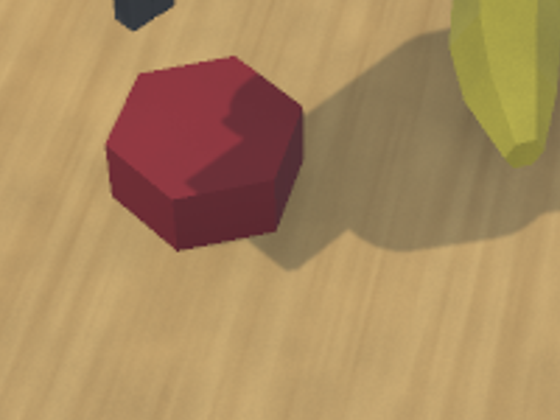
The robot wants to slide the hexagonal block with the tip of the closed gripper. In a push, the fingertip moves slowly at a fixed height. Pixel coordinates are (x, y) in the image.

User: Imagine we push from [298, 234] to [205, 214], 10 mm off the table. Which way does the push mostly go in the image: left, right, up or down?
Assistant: left

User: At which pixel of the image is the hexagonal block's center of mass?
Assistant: [206, 151]

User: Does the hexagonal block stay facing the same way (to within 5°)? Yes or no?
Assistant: No
